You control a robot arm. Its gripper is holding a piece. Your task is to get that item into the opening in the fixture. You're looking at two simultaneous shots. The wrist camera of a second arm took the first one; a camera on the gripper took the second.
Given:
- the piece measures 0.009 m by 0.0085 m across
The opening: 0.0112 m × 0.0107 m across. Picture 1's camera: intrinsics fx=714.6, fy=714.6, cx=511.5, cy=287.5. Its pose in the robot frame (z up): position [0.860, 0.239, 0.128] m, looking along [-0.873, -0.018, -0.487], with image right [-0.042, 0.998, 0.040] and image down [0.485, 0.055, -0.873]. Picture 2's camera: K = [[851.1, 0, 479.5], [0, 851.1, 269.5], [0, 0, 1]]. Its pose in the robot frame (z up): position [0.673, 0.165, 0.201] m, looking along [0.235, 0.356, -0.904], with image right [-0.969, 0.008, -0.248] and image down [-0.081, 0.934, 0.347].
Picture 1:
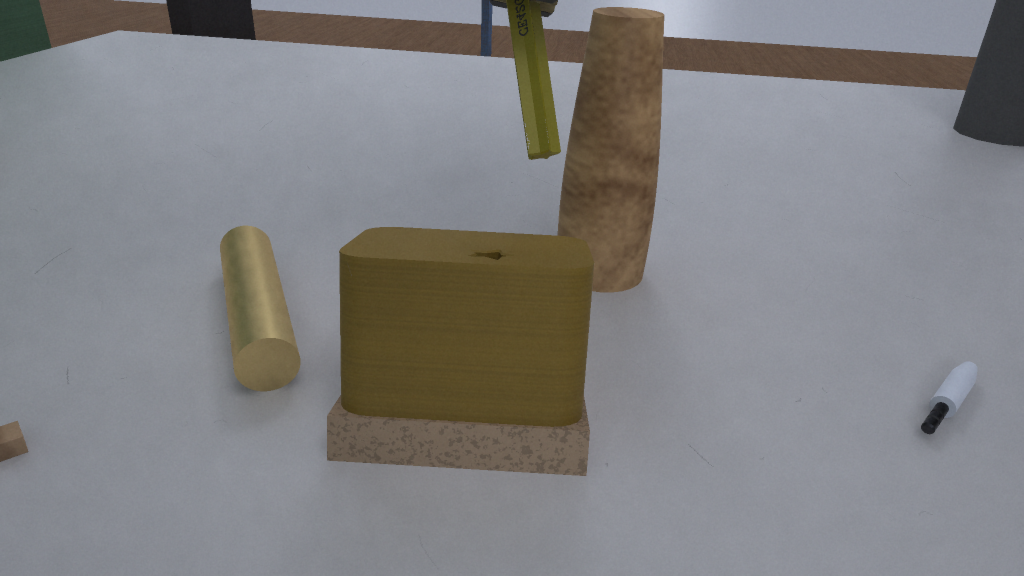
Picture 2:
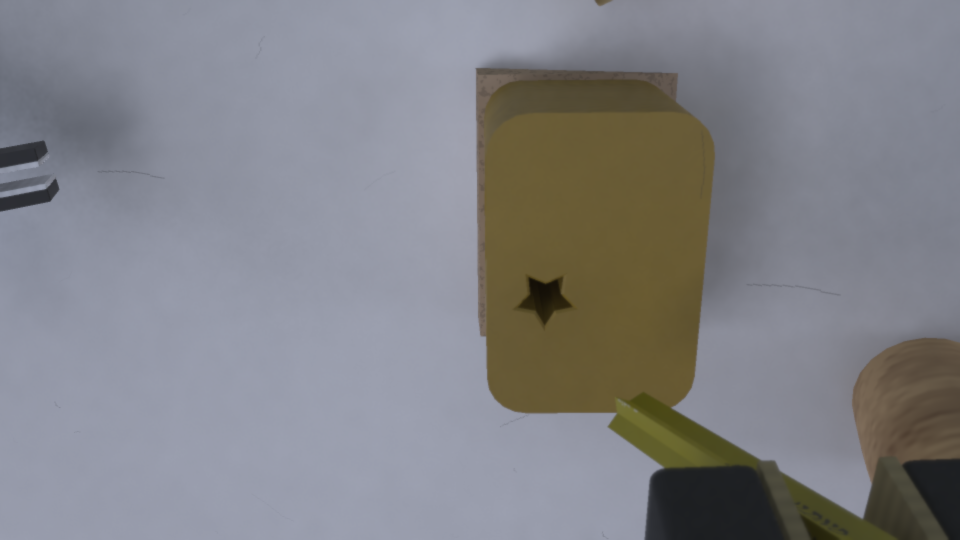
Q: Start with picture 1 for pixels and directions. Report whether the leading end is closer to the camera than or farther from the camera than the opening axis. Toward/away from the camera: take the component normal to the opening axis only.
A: Farther
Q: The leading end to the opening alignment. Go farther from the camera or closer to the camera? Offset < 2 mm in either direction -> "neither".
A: Closer
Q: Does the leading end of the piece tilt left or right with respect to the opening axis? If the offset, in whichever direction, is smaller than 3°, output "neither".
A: Right
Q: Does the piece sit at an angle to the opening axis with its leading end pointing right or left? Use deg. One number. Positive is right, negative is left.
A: +11
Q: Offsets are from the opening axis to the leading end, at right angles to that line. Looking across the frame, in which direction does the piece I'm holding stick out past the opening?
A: To the right.
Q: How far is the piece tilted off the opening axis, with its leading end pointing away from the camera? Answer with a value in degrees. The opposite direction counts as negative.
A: -19
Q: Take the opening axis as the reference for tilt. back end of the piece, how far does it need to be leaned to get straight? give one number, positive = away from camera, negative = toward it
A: -19°
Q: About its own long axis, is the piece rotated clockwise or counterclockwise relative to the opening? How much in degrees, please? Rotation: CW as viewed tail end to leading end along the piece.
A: Counterclockwise, 2°
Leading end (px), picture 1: x=543, y=156
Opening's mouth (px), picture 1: x=490, y=253
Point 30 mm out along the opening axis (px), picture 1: x=495, y=131
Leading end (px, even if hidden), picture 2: x=628, y=414
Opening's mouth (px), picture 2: x=545, y=299
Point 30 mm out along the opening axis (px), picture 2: x=559, y=370
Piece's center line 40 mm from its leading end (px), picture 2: x=771, y=506
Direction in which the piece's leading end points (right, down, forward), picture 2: [-0.31, -0.15, 0.94]
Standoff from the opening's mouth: 24 mm
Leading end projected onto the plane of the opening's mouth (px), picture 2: x=609, y=353
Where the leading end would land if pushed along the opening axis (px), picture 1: x=538, y=246
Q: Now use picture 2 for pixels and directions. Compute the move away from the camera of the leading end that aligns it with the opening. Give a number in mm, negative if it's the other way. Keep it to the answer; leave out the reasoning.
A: -15
